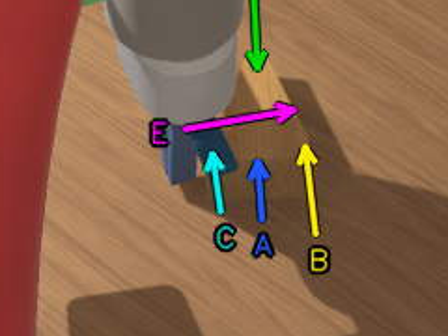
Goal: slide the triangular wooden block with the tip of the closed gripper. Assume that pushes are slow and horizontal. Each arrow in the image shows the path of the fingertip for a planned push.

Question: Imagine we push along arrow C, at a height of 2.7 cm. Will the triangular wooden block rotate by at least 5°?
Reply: Yes
